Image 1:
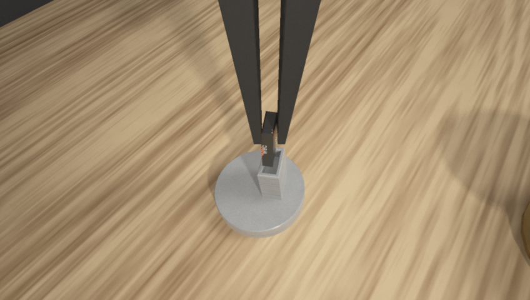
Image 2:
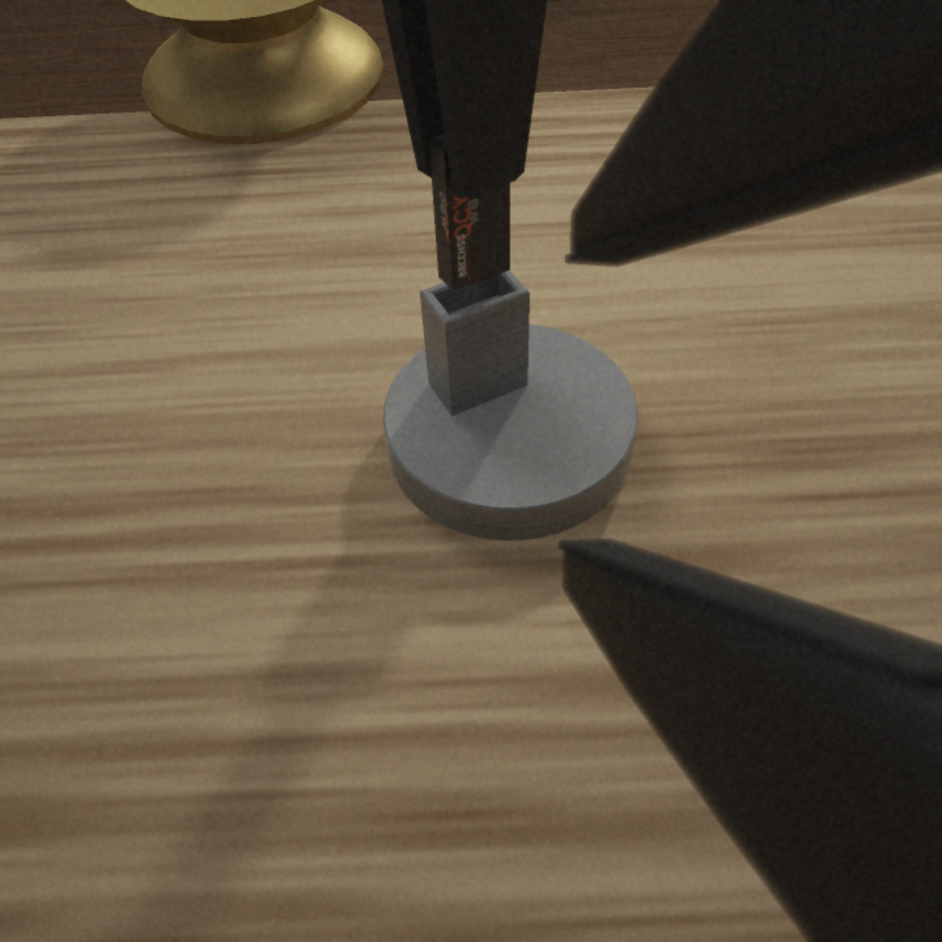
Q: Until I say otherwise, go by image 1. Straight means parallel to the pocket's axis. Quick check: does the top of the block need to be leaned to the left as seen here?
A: Yes.

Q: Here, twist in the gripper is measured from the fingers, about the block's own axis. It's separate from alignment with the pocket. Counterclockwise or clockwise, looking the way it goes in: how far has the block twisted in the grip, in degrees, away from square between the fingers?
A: clockwise, 9 degrees

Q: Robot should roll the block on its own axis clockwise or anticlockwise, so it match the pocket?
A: clockwise

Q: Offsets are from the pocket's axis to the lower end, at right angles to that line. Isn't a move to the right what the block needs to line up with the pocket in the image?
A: Yes

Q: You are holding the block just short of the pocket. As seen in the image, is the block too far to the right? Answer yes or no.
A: No

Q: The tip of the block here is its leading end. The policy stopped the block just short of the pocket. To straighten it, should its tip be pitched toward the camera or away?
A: Its tip should be pitched toward the camera.

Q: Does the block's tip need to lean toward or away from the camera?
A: It needs to lean toward the camera.
